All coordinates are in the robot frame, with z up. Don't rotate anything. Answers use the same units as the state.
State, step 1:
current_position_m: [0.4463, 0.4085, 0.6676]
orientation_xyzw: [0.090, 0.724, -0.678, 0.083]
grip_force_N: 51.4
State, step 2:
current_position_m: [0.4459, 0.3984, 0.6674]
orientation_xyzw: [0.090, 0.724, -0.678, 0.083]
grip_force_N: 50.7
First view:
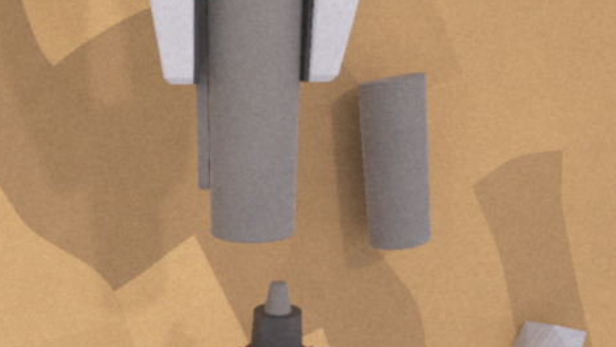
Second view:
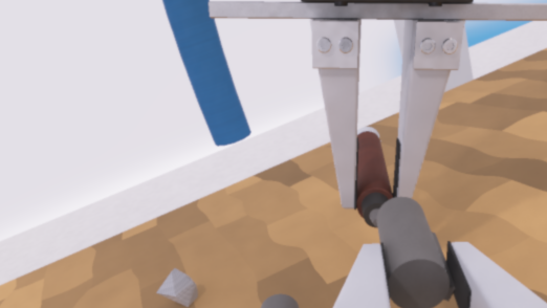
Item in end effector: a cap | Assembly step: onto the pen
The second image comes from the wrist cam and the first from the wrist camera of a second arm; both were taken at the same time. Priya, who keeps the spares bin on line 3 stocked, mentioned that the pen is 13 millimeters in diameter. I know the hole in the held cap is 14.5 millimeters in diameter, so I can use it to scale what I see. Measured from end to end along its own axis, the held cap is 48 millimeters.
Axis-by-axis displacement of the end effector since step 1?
[-0.0004, -0.0101, -0.0002]
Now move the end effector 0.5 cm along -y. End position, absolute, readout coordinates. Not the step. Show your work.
Now at [0.4459, 0.3984, 0.6674]
Move by [0.0000, -0.0050, 0.0000]
x: 0.4459 + 0.0000 = 0.4459
y: 0.3984 - 0.0050 = 0.3934
z: 0.6674 + 0.0000 = 0.6674
=> [0.4459, 0.3934, 0.6674]
